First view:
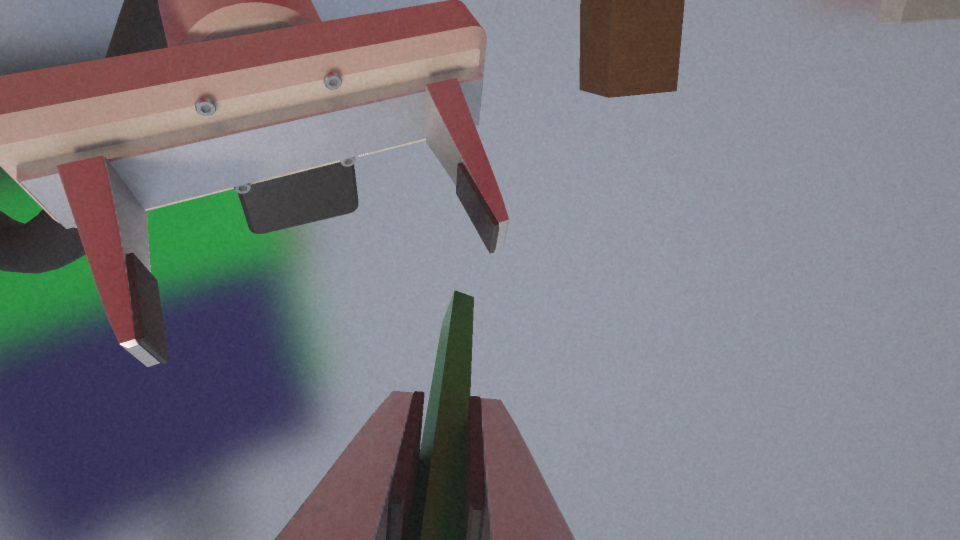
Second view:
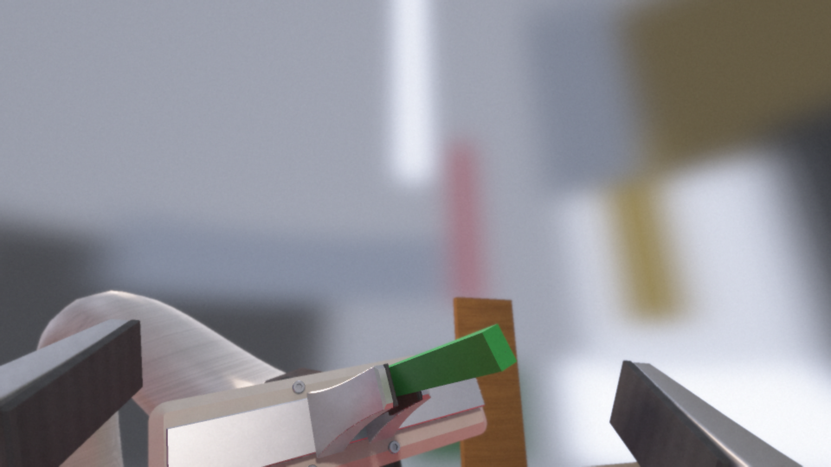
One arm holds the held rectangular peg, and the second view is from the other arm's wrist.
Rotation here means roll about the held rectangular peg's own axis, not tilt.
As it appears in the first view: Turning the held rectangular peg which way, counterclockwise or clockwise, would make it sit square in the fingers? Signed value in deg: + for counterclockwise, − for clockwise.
15
